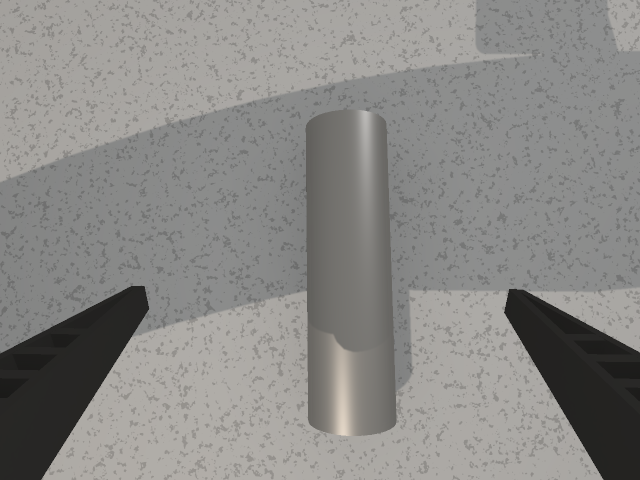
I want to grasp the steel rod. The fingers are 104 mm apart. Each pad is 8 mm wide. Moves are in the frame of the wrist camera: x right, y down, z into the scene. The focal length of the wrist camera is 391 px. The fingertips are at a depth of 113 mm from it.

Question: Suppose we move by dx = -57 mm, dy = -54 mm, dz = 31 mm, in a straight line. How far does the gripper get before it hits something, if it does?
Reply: About 56 mm

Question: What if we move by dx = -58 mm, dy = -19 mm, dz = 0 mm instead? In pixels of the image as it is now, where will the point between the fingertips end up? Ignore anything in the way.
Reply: (124, 234)

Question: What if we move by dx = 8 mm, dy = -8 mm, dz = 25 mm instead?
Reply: (347, 266)

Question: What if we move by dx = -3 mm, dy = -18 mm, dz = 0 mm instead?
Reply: (315, 237)

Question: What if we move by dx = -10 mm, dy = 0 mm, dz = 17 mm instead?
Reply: (294, 291)
